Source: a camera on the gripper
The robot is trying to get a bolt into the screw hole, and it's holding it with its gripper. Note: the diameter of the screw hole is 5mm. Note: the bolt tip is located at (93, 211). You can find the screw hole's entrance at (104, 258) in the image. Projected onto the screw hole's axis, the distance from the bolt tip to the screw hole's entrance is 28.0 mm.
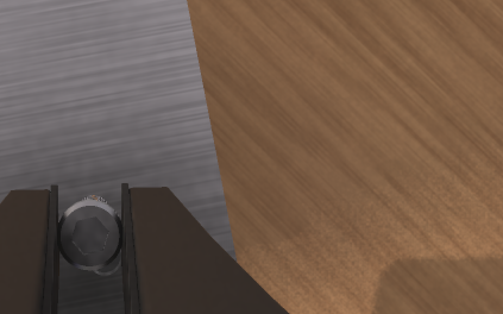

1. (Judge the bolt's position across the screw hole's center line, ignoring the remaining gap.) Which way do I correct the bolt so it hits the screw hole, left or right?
right
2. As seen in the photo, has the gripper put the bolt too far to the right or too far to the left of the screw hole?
It has put it too far to the left.
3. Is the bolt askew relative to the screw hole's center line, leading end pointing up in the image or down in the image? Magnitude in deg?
0°
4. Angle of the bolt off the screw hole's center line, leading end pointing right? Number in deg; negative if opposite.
+1
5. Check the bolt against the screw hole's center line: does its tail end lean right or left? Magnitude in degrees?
1° left
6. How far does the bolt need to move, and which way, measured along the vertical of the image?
9 mm toward the bottom
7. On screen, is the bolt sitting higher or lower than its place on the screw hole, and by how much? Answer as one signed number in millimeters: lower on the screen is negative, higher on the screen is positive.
+9 mm
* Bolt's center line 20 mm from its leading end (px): (91, 225)
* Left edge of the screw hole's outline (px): (87, 258)
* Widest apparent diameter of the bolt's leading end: 33 px
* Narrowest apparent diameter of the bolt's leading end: 31 px
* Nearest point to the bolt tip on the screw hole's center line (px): (108, 285)
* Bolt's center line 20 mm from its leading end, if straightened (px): (94, 225)
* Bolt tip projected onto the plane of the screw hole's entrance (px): (92, 198)
